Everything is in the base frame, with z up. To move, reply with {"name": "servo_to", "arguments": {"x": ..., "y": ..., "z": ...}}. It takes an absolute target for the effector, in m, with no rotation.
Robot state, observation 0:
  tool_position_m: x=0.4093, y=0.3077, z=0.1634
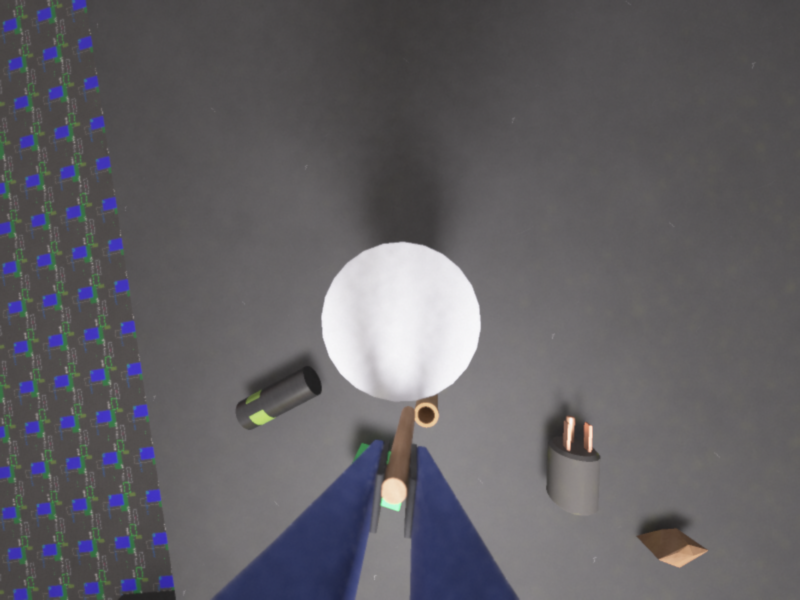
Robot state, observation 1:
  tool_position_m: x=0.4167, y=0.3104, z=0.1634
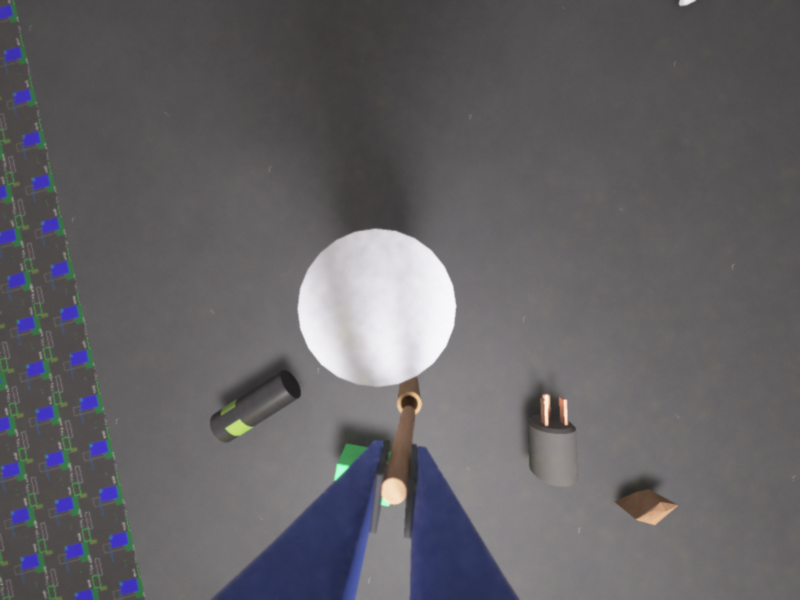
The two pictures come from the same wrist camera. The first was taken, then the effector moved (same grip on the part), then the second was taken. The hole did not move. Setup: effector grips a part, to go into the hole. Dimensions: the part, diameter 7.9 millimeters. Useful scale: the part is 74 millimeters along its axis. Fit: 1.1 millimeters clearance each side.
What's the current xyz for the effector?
x=0.4167, y=0.3104, z=0.1634

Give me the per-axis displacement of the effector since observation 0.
x=0.0074, y=0.0027, z=0.0000

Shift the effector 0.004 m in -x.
{"name": "servo_to", "arguments": {"x": 0.4127, "y": 0.3104, "z": 0.1634}}
